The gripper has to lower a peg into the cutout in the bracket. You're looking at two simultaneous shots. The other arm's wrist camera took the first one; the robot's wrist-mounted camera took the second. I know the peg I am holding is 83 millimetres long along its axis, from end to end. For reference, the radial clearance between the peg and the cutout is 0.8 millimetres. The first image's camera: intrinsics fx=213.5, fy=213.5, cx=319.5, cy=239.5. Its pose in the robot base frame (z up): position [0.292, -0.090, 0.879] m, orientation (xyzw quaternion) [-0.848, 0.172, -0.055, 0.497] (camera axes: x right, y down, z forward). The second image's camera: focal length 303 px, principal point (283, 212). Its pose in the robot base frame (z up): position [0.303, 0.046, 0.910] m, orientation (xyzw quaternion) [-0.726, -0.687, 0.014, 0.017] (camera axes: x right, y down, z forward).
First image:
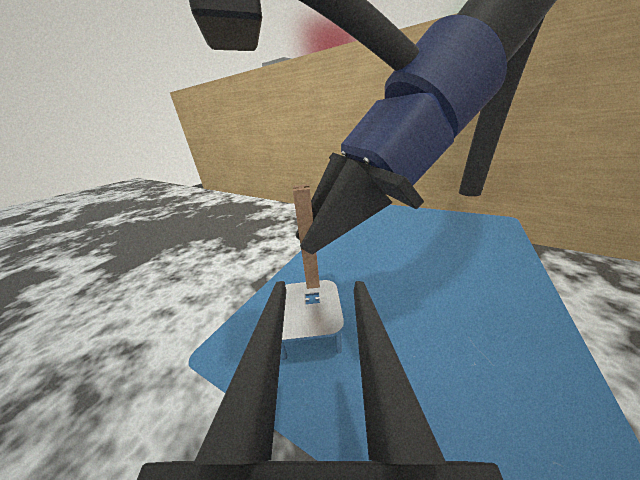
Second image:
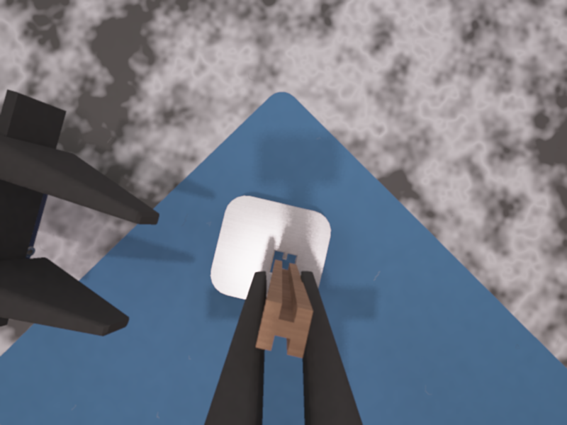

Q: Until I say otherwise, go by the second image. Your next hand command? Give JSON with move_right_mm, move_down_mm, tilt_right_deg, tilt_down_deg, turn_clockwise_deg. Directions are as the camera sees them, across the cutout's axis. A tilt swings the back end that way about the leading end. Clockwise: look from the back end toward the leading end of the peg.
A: {"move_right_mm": -0.1, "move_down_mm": -2.4, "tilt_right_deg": 0, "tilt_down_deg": 0, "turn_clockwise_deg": 0}
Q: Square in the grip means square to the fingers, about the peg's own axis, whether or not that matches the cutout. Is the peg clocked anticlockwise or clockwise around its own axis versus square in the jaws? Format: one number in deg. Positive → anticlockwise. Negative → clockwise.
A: -13
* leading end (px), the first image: (313, 283)
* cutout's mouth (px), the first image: (312, 298)
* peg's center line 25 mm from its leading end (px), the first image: (310, 259)
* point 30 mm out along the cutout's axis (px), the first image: (308, 271)
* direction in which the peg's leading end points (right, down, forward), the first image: [0.08, 0.86, 0.50]
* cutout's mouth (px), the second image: (283, 264)
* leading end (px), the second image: (283, 272)
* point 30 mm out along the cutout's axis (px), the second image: (283, 272)
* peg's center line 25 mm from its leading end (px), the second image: (283, 282)
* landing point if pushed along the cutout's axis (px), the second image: (283, 268)
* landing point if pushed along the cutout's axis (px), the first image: (314, 297)
